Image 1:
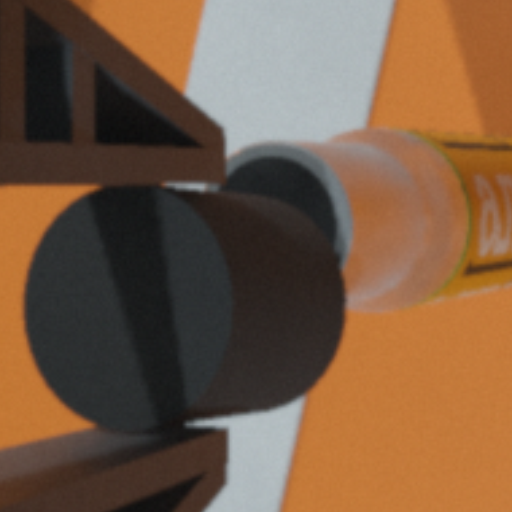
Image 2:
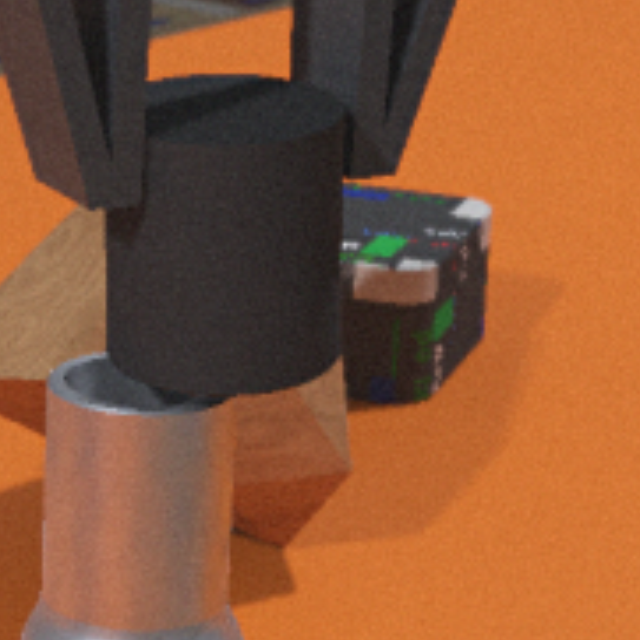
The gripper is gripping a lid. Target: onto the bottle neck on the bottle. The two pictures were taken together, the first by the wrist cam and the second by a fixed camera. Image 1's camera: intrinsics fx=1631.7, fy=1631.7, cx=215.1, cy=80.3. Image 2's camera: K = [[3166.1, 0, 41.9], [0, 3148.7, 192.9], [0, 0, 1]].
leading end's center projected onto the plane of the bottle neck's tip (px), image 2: x=222, y=374
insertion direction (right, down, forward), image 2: [-0.02, 0.96, 0.27]
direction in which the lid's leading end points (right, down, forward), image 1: [0.48, 0.11, 0.87]

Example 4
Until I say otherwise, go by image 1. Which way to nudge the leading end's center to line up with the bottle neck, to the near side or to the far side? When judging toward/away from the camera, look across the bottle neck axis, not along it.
near side

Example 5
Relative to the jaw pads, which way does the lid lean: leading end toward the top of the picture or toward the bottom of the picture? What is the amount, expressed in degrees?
down, 3°
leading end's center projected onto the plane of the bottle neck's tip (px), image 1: x=258, y=301
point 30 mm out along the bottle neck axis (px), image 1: x=92, y=238
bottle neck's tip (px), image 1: x=271, y=226

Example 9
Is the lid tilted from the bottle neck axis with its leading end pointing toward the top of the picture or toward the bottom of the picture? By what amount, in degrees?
down, 4°
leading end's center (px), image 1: x=249, y=303
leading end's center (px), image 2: x=223, y=352
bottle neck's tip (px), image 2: x=141, y=380
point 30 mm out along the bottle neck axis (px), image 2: x=154, y=9
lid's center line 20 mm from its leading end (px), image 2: x=223, y=113

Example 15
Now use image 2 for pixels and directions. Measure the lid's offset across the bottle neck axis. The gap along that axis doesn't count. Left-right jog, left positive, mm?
6.3 mm

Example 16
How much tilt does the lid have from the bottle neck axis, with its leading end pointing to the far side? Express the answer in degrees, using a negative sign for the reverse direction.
3

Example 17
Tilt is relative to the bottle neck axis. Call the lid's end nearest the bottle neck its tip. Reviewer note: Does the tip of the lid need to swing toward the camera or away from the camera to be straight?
The tip needs to swing 3° toward the camera.
